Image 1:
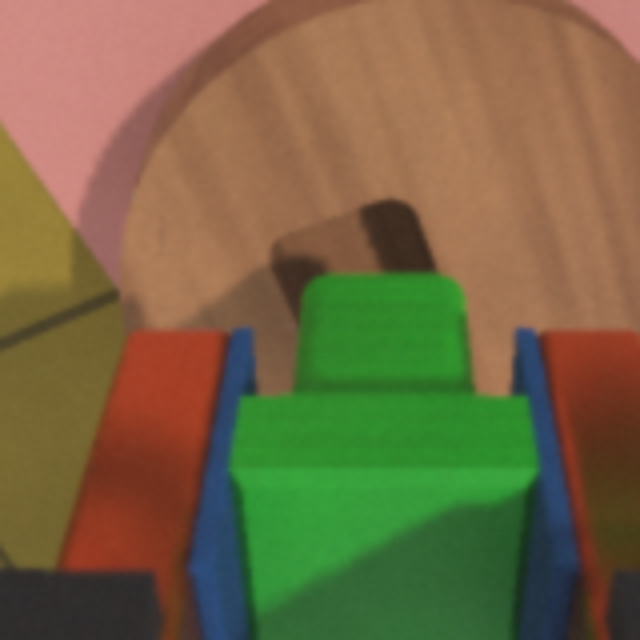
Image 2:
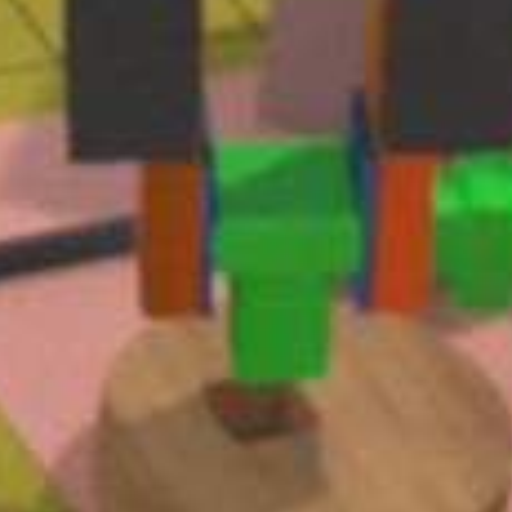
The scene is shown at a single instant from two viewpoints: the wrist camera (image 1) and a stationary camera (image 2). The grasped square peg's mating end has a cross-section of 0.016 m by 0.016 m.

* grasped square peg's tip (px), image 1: [383, 343]
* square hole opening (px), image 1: [360, 281]
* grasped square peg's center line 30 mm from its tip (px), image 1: [383, 550]
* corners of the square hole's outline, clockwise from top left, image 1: [259, 243], [408, 190], [455, 318], [316, 366]
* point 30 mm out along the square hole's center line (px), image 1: [384, 443]
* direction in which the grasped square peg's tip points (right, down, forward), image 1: [0.00, -0.65, 0.76]
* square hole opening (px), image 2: [259, 406]
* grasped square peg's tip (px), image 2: [277, 349]
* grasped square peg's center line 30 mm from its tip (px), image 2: [282, 199]
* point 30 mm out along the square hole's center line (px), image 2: [279, 256]
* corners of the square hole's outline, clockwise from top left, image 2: [193, 384], [286, 368], [327, 428], [232, 445]
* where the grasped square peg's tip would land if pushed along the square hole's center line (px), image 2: [269, 409]
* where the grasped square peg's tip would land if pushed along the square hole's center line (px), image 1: [374, 286]
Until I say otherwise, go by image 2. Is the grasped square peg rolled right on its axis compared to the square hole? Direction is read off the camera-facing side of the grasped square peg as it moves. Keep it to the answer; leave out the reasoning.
no
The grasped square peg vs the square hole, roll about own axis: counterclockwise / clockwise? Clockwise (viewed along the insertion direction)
clockwise
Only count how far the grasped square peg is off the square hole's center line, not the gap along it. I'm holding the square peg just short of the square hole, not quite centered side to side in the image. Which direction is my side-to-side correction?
Leftward.
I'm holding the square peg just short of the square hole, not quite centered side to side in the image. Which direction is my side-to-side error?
Rightward.
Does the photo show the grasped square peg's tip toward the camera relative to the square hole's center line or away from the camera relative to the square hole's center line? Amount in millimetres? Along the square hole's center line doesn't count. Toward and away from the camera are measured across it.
toward, 0.4 mm
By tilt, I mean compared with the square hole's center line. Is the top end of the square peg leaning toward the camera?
Yes
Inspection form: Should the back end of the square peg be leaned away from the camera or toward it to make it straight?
The back end should be leaned 3° away from the camera.
